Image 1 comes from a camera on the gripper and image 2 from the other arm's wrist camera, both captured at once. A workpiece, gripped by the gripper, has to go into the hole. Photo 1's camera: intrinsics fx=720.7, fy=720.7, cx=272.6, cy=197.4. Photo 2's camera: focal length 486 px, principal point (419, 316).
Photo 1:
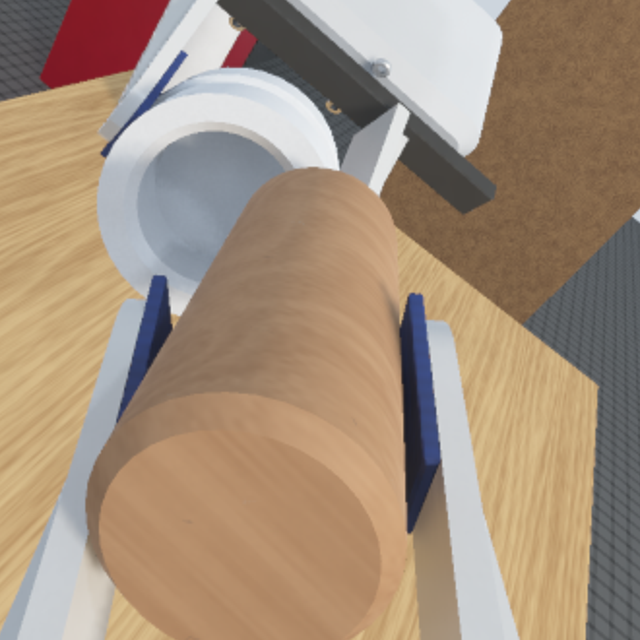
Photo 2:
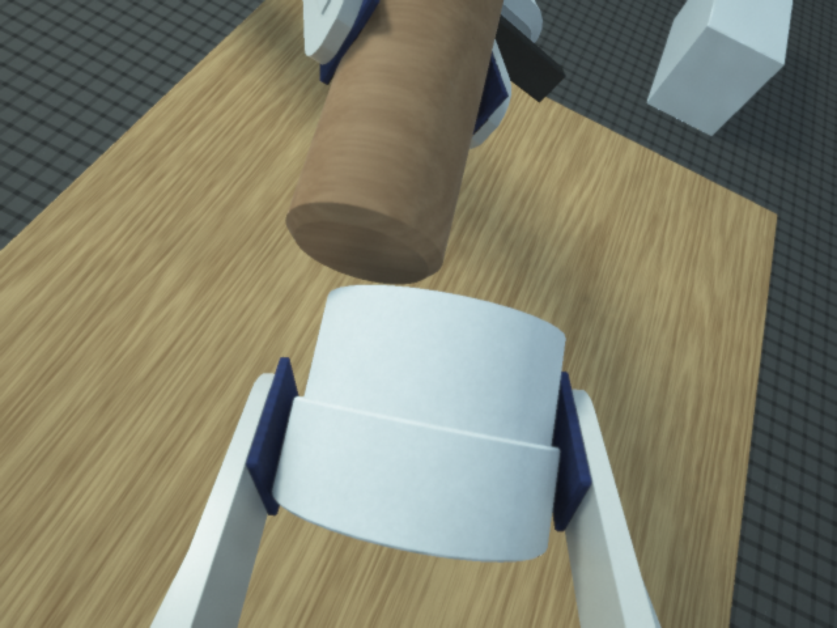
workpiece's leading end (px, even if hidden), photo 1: (317, 240)
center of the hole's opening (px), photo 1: (214, 213)
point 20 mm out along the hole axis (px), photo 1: (195, 249)
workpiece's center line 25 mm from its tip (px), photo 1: (300, 304)
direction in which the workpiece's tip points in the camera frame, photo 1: [0.15, -0.30, 0.94]
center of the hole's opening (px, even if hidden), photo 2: (444, 322)
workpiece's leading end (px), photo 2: (361, 256)
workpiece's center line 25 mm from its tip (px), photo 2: (396, 133)
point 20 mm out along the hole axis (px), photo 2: (462, 222)
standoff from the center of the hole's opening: 6 mm
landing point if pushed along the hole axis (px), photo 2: (353, 293)
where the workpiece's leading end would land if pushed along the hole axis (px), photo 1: (317, 228)

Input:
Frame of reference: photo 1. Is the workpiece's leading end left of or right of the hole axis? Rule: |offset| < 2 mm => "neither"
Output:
right

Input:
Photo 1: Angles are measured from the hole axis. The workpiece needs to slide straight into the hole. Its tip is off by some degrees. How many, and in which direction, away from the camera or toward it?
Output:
3.8 degrees, toward the camera.

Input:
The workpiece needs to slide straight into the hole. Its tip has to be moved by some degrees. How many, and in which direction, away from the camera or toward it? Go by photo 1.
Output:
3.8 degrees, away from the camera.

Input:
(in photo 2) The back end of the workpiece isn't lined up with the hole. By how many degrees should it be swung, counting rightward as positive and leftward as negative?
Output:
-2.4°

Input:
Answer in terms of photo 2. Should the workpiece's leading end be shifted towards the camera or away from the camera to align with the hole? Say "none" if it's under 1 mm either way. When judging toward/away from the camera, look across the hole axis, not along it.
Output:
away
